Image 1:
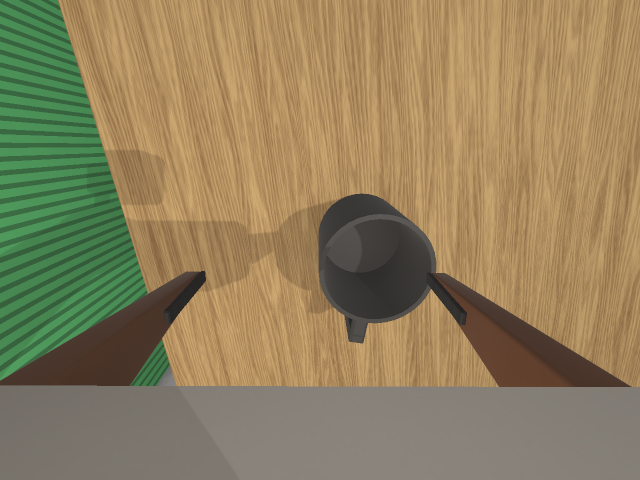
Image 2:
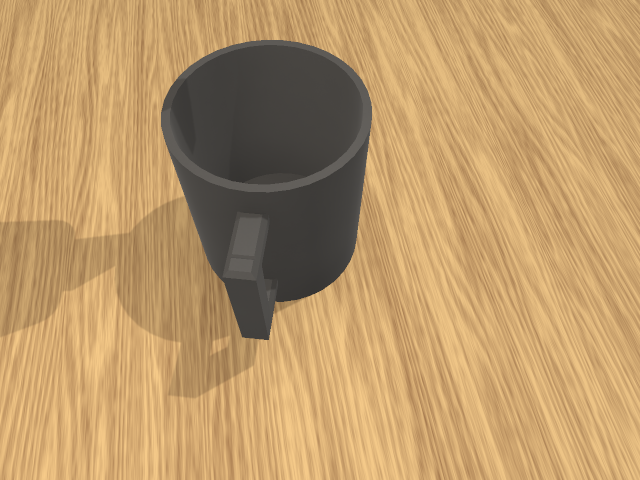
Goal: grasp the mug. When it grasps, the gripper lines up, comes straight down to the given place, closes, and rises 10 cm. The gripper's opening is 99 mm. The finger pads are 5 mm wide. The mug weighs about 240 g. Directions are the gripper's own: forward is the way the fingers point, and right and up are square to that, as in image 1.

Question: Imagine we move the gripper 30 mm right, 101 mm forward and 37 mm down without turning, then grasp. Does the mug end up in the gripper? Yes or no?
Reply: No

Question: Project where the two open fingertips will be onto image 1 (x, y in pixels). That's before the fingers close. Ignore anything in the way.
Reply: [292, 267] and [415, 267]
